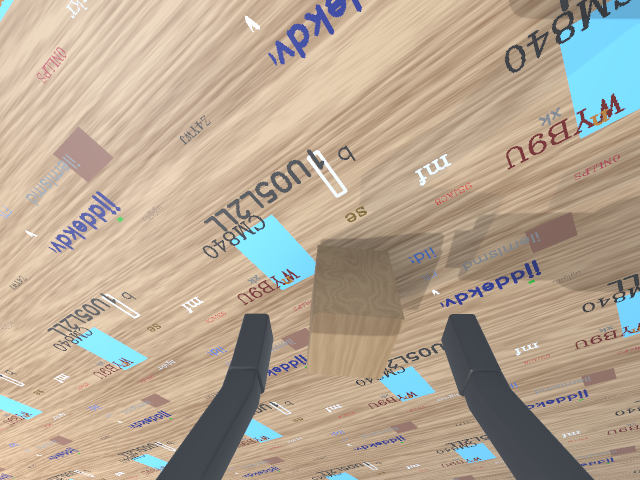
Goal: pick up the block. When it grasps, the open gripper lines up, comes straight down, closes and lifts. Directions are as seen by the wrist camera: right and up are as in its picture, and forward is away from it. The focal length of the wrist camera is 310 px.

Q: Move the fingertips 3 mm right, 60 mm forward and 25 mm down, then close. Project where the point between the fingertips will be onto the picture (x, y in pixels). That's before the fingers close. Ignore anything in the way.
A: (349, 340)

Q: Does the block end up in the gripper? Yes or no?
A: No
